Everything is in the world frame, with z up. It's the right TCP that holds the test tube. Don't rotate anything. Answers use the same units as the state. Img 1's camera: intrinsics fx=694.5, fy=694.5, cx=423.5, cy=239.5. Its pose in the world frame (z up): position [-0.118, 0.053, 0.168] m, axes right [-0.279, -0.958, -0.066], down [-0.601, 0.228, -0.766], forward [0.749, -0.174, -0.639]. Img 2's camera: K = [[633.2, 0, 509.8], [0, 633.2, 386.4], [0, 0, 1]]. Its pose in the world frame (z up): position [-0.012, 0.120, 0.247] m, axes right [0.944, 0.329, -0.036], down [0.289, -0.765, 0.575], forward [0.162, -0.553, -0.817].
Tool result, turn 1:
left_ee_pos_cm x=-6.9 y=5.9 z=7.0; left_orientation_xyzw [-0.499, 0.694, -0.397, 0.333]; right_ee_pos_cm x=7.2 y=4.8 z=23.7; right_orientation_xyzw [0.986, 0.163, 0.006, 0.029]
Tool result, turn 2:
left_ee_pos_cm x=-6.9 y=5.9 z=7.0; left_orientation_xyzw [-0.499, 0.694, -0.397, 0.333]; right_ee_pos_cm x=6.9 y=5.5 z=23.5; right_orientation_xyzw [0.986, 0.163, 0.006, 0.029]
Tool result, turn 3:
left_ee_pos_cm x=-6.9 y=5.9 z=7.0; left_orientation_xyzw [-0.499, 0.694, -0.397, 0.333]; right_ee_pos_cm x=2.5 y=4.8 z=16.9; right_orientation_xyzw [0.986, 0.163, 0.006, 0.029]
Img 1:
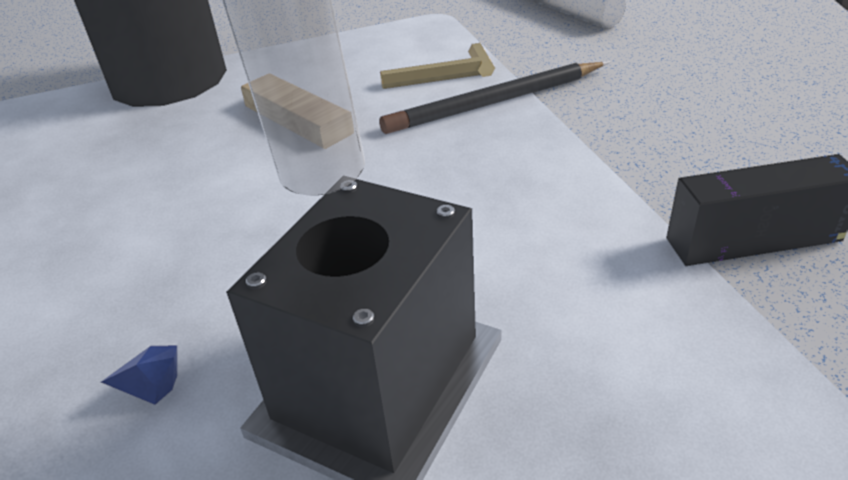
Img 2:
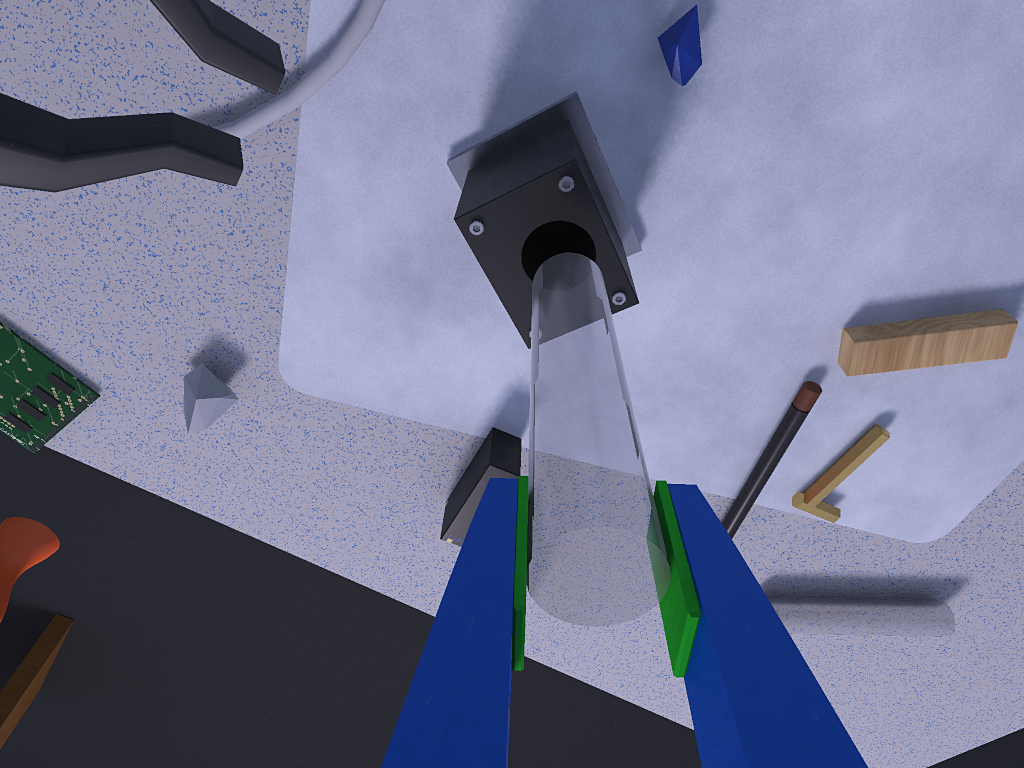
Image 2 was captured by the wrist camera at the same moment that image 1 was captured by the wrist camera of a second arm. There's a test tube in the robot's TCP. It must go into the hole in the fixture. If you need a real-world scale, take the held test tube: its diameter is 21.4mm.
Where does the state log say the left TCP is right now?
x=-6.9 y=5.9 z=7.0
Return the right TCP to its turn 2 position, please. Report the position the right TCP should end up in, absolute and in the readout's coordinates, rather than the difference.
x=6.9 y=5.5 z=23.5
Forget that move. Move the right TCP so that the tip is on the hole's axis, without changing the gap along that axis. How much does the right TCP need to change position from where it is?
x=-0.2 y=-0.1 z=0.0
